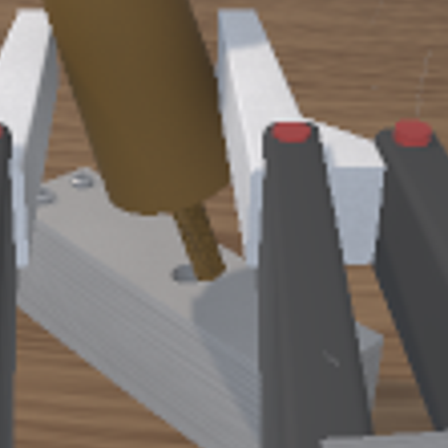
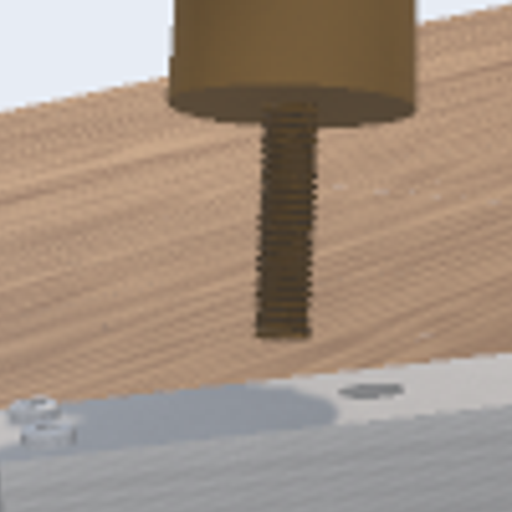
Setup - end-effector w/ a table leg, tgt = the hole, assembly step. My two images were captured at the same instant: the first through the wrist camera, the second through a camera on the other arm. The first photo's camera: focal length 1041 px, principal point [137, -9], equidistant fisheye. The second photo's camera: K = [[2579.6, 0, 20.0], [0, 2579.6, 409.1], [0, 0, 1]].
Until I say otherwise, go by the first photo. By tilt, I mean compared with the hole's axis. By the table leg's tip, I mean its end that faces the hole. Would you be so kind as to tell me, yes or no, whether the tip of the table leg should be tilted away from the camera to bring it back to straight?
No
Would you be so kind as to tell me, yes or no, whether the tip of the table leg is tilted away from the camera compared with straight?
Yes
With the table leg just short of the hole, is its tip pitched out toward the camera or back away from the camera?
Back away from the camera
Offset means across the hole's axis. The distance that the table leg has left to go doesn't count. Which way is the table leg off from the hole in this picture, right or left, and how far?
Right, 4 mm
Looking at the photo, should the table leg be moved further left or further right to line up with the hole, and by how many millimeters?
Further left, 4 mm
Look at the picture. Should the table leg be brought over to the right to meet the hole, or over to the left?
left
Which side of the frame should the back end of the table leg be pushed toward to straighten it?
Right
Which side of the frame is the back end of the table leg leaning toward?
Left
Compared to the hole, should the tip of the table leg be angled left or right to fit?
Left.
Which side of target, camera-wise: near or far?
Near.
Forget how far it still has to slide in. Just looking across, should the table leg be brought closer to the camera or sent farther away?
farther away
